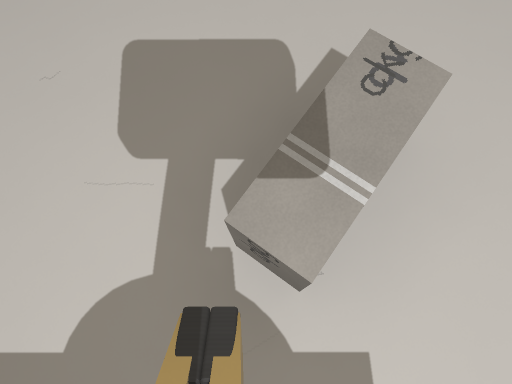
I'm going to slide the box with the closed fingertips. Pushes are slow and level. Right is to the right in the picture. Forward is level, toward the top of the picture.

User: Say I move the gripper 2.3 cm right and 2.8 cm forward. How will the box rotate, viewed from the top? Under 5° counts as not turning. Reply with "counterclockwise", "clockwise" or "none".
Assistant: none

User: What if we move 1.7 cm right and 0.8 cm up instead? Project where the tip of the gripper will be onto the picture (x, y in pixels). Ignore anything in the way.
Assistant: (283, 331)

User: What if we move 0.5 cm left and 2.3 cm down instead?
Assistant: (205, 327)

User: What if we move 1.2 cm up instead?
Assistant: (205, 332)

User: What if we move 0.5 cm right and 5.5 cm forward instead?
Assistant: (238, 127)

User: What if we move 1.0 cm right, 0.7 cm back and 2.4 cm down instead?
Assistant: (257, 352)
